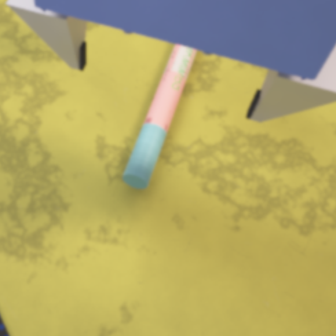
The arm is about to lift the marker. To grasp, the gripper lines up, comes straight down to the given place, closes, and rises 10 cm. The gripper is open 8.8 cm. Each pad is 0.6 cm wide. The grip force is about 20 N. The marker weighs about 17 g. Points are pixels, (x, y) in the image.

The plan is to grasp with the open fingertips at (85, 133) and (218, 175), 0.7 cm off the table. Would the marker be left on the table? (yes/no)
no
